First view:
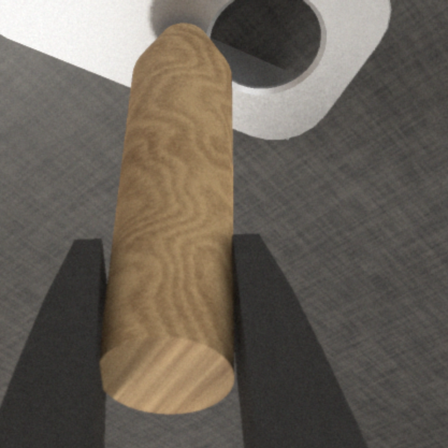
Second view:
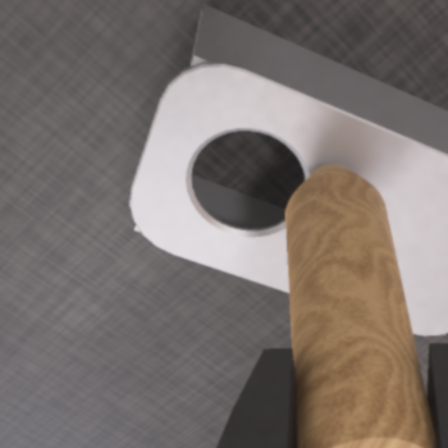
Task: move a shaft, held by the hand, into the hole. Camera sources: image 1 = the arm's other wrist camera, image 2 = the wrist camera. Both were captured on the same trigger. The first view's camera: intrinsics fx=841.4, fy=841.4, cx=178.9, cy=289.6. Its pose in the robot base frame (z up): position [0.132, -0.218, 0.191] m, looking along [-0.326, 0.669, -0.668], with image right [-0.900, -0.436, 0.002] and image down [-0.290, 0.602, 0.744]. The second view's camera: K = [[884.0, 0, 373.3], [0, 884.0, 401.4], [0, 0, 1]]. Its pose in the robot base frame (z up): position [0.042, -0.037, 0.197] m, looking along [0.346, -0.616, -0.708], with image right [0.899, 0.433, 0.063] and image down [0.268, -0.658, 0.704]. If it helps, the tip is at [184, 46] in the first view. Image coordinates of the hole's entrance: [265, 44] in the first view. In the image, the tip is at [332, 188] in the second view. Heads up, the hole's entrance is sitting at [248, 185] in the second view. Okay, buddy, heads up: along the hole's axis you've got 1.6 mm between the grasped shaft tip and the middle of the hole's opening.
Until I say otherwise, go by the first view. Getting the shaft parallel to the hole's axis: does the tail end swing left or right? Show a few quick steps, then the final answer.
Tip at [184, 46]
50 mm back along its center line: [174, 208]
If it were straight, that would be at [185, 200]
The difference has a component of 11.6 px left
At about 5.58 px/mm, that's 11.6 / 5.58 = 2.1 mm
Its tail end leans asin(2.1 / 50) = 2° that way, so its tip points right
=> Right
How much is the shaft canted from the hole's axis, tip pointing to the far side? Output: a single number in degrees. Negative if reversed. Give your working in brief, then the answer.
Tip at [184, 46]
50 mm back along its center line: [174, 208]
If it were straight, that would be at [185, 200]
The difference has a component of 6.6 px to the far side
At about 4.18 px/mm, that's 6.6 / 4.18 = 1.6 mm
Its tail end leans asin(1.6 / 50) = 2° that way, so its tip points to the near side
=> -2
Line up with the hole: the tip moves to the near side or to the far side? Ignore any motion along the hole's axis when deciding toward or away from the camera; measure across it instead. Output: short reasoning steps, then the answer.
The first view: tip at [184, 46], hole at [265, 44]
The second view: tip at [332, 188], hole at [248, 185]
Let g be the gap along the axis, d the offset away from the first view's camera, and s the offset to the right in the first view
s ≈ -17.8 mm
In the first view it looks -2.4 mm out along the axis: 0.53 g + 0.84 d + 0.07 s = -2.4
In the second view it looks -1.3 mm out along the axis: 0.52 g - 0.83 d + 0.22 s = -1.3
Solving: g = 1.4 mm, d = -2.3 mm
=> Far side
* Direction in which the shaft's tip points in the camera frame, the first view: [0.04, -0.77, 0.64]
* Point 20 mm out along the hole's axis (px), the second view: [244, 238]
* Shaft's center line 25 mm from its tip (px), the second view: [340, 252]
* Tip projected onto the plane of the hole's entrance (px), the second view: [332, 184]
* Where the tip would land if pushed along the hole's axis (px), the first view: [183, 42]
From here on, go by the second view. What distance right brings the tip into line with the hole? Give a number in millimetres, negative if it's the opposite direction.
-17.9
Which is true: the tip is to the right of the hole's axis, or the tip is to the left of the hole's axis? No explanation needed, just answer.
Right
